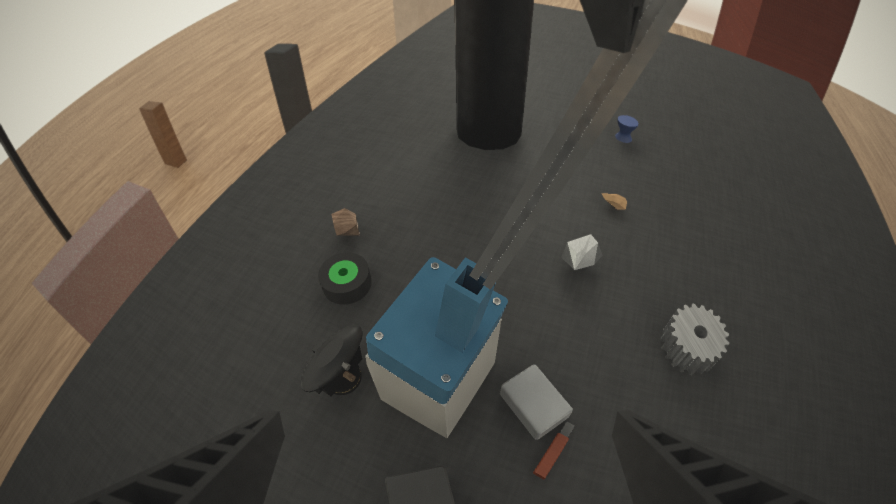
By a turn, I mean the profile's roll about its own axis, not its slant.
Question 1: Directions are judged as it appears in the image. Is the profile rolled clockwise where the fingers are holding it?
no
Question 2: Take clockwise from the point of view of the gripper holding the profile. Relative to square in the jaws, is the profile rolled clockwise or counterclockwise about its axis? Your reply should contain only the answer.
counterclockwise
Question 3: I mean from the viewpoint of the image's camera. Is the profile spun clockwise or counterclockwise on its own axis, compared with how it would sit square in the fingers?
counterclockwise
